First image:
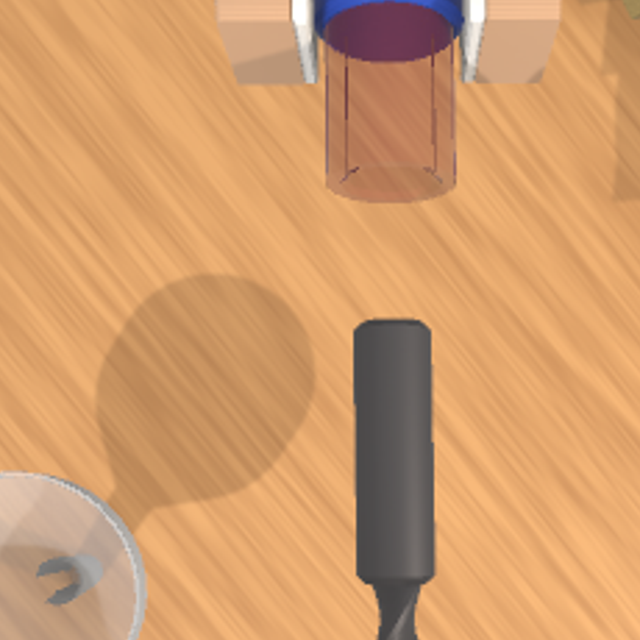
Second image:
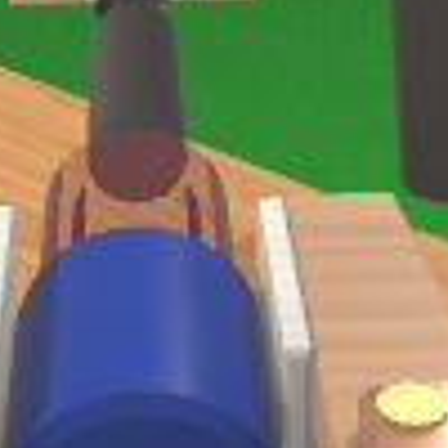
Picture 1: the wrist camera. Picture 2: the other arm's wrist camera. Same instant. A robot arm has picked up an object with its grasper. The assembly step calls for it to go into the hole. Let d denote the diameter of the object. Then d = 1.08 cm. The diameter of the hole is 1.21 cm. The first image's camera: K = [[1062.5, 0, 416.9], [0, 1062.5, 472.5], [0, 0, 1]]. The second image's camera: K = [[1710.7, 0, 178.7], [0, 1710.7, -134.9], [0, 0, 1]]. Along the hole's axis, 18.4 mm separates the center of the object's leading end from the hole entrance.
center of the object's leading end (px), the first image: [392, 323]
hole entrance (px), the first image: [391, 183]
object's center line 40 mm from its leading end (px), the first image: [396, 614]
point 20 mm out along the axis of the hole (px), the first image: [393, 330]
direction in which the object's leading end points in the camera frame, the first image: [-0.02, -1.00, 0.04]
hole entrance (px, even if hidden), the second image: [136, 213]
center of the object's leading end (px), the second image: [137, 161]
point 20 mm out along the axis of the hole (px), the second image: [134, 124]
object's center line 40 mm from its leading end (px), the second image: [133, 28]
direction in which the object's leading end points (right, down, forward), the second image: [0.04, 0.26, -0.96]
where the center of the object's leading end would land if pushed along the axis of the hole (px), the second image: [139, 246]
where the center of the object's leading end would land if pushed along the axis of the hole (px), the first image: [390, 192]
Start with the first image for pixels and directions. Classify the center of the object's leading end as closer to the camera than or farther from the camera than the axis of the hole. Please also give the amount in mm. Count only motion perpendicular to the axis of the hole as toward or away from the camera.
farther, 3.5 mm
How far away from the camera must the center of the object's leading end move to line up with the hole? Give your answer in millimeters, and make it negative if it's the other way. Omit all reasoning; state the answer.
-3.5
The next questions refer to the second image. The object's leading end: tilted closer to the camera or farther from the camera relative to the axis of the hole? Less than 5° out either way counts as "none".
none
